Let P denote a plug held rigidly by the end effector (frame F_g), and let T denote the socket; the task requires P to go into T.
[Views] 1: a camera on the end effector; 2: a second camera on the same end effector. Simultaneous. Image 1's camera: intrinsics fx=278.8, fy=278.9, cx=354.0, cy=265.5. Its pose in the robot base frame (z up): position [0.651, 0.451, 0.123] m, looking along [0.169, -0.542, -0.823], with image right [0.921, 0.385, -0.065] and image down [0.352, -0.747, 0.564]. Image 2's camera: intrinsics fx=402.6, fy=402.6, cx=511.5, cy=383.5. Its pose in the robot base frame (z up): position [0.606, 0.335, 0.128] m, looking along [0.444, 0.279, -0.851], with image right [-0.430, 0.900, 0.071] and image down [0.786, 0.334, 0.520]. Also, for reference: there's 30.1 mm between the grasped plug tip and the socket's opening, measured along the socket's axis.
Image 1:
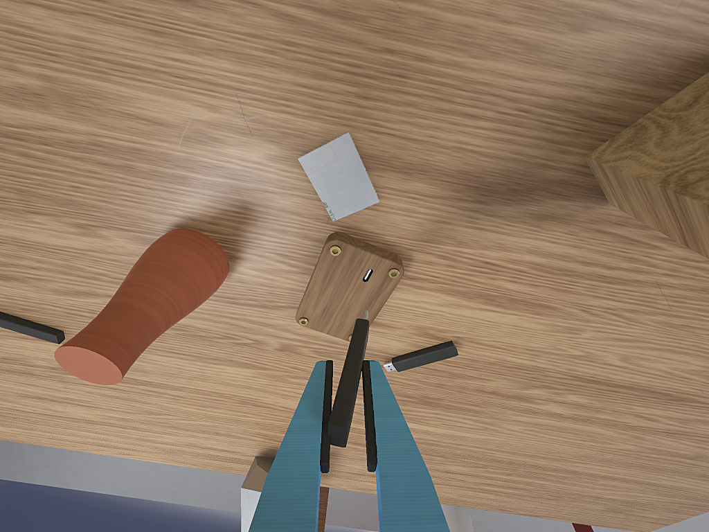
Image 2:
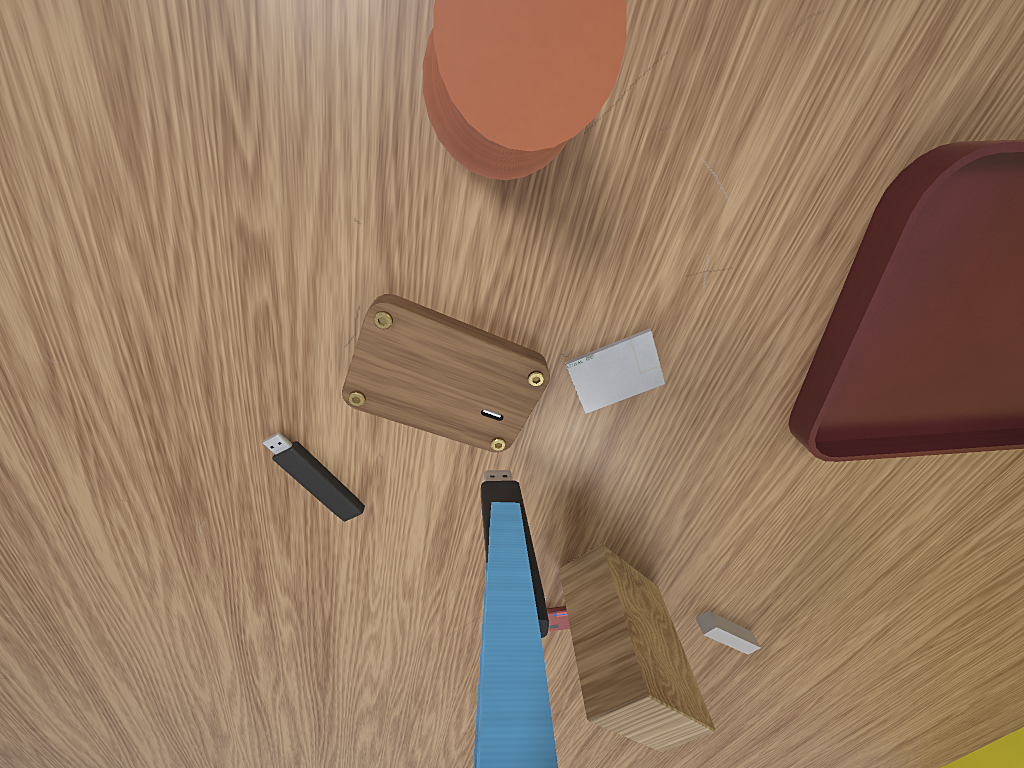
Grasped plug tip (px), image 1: [365, 316]
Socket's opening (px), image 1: [367, 275]
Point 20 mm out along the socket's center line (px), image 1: [366, 301]
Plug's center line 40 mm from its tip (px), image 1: [344, 405]
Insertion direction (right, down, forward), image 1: [0.07, -0.56, 0.82]
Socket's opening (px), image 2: [492, 415]
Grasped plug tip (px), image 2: [497, 472]
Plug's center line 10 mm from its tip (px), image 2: [500, 494]
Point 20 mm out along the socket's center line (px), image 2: [494, 451]
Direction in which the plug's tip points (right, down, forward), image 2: [-0.13, -0.41, 0.90]
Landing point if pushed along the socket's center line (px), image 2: [494, 414]
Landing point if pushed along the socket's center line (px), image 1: [367, 274]
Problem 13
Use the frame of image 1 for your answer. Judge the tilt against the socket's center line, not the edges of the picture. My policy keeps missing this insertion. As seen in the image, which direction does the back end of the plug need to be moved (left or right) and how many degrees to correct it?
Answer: Right, 7 degrees
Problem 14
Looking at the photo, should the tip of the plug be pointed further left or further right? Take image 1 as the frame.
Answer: It should be pointed further left.
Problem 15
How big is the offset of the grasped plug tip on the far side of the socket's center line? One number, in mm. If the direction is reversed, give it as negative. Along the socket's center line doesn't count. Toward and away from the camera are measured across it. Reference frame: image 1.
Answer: -0.7
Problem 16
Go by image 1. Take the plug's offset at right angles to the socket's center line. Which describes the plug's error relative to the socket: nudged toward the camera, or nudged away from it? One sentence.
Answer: It's nudged toward the camera.
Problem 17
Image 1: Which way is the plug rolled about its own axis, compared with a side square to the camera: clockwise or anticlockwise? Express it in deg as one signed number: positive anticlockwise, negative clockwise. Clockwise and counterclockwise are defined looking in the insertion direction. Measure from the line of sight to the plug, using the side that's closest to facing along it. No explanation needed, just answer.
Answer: +6
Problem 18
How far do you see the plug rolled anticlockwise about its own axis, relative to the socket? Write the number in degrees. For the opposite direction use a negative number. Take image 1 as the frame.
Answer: +21
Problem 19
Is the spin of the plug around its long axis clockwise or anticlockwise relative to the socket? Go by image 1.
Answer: Anticlockwise
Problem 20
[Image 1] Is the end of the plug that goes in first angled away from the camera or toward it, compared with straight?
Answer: away
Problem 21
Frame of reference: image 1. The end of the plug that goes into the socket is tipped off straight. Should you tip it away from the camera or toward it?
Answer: toward
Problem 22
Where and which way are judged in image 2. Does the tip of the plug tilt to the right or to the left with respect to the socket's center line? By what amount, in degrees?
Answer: Left, 3°
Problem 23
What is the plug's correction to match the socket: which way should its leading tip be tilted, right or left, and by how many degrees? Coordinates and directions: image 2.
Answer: Right, 3 degrees
